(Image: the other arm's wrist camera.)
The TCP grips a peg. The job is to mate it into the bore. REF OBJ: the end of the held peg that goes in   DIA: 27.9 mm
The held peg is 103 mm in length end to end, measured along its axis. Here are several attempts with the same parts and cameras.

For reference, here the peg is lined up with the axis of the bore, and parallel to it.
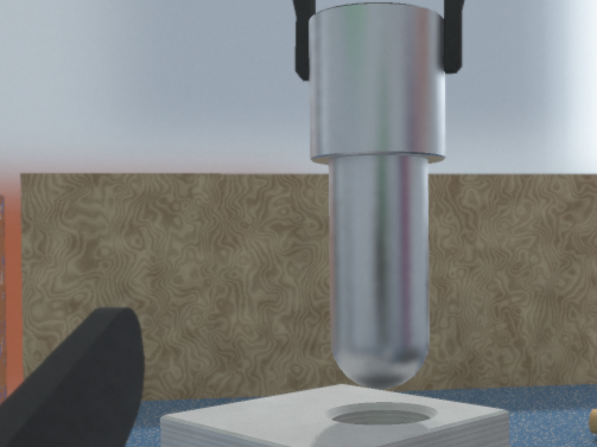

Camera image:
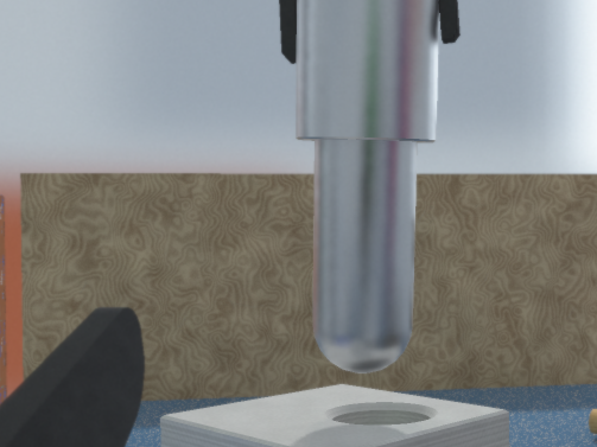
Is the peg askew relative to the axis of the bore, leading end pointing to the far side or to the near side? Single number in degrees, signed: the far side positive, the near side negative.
6
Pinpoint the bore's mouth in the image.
(381, 412)
